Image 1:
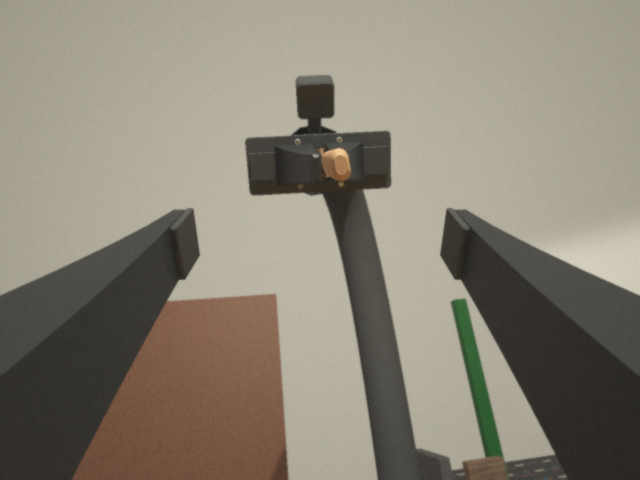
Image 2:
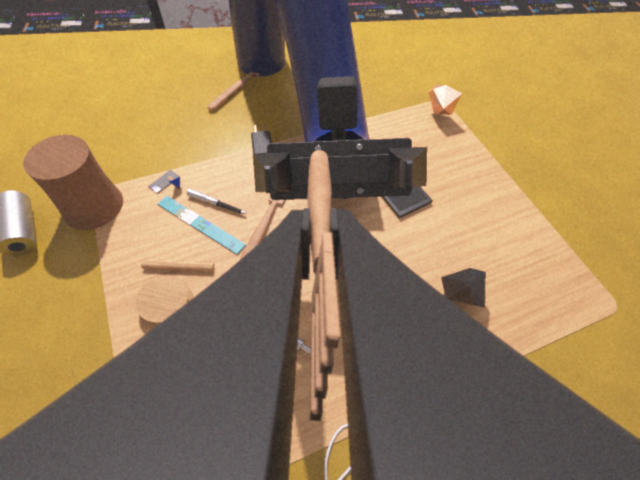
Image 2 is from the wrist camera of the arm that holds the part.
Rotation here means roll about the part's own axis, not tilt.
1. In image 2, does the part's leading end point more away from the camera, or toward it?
Away
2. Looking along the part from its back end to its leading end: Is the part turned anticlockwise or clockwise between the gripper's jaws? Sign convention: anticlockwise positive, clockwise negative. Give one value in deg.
-9
